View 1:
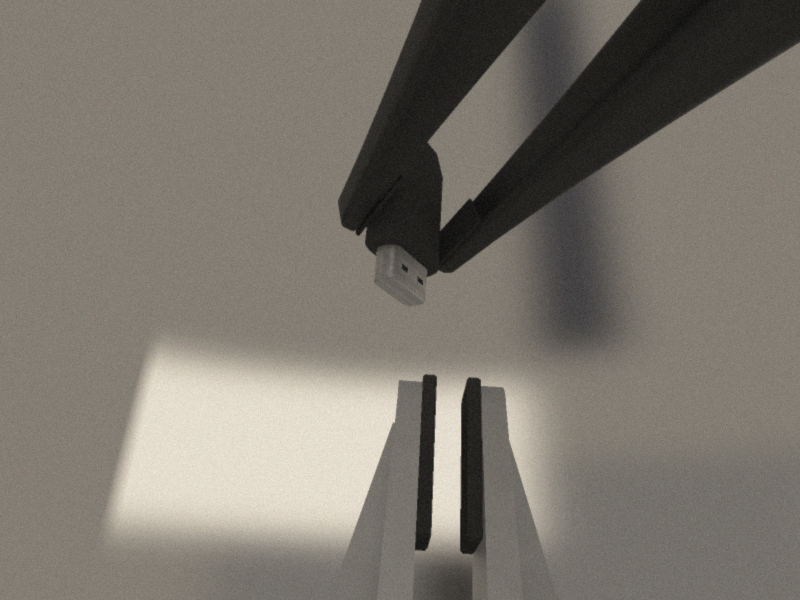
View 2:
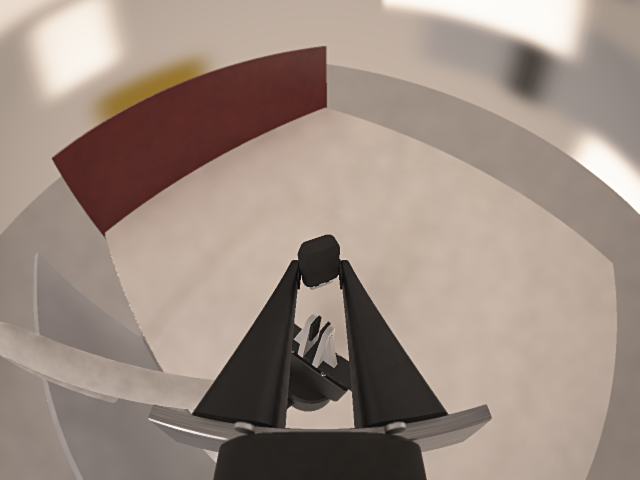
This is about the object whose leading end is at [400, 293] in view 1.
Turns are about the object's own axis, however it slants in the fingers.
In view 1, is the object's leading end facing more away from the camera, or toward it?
toward
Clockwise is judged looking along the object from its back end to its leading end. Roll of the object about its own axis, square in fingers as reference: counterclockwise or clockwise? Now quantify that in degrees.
counterclockwise, 22°
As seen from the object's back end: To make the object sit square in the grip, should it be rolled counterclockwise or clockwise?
clockwise
